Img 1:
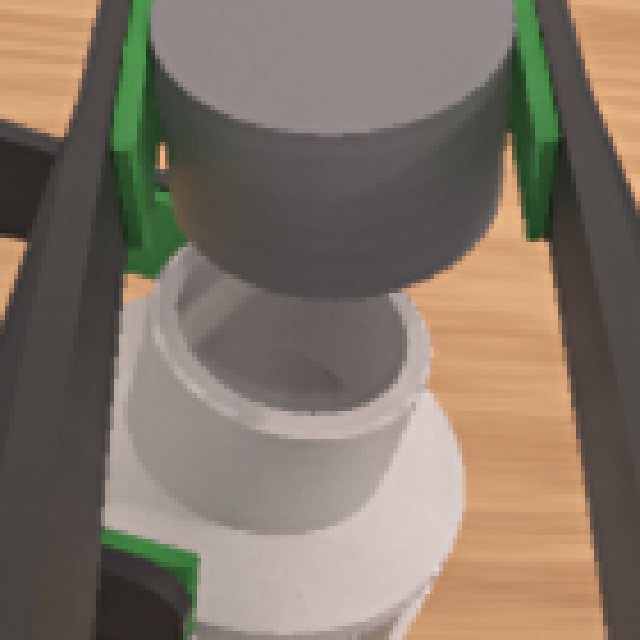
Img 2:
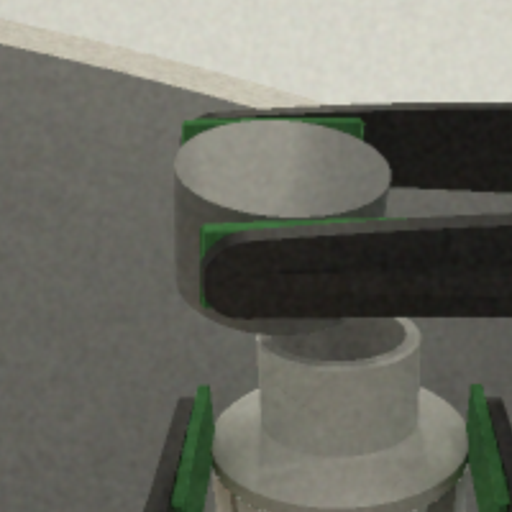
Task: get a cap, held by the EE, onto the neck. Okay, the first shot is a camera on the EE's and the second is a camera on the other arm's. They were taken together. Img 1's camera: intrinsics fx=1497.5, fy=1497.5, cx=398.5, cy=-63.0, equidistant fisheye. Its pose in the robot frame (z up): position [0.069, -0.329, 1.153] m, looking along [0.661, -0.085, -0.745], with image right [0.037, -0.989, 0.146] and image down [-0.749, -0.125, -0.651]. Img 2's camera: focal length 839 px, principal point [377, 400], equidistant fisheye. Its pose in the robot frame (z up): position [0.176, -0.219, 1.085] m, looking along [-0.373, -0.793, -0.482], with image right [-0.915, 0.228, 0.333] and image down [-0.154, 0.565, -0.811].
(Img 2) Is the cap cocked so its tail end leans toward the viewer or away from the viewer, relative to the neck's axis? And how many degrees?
14 degrees toward
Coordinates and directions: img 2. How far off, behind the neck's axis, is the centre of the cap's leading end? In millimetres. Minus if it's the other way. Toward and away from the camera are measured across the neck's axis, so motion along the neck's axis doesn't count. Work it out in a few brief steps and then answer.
Img 2: leading end at [274, 275], neck at [338, 331]
Img 1: leading end at [336, 177], neck at [293, 323]
Let g be the gap along the axis, d the offset away from img 2's camera, and s the offset to the right in img 2
s ≈ -10.1 mm
In img 2 it looks 9.1 mm out along the axis: 0.92 g + 0.4 d + 0.02 s = 9.1
In img 1 it looks -0.6 mm across the axis (right is positive): 1.0 d + 0.04 s = -0.6
Solving: g = 10.2 mm, d = -0.2 mm
=> -0.2
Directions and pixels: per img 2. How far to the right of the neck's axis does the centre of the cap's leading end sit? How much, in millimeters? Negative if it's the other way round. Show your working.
Leading end at [274, 275], neck at [338, 331]
Gap along the axis ≈ 10.2 mm
Pushed straight on, it lands at [276, 334]
Its miss has a component of 61.8 px to the left
Scale that way ≈ 6.12 px/mm
Offset = 61.8 / 6.12 = 10.1 mm
=> -10.1
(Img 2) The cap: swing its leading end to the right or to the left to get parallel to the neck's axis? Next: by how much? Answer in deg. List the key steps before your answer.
Leading end at [274, 275]
10 mm back along its center line: [278, 221]
If it were straight, that would be at [272, 214]
The difference has a component of 6.4 px to the right
At about 6.53 px/mm, that's 6.4 / 6.53 = 1.0 mm
Its tail end leans asin(1.0 / 10) = 6° that way, so its leading end points to the left
=> 6 degrees right
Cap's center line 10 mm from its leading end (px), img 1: [334, 97]
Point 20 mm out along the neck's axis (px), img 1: [346, 166]
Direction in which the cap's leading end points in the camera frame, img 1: [-0.01, 0.82, 0.57]
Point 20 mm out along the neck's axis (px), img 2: [338, 214]
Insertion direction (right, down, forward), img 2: [-0.01, 0.88, 0.47]
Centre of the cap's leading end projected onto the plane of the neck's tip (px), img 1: [311, 253]
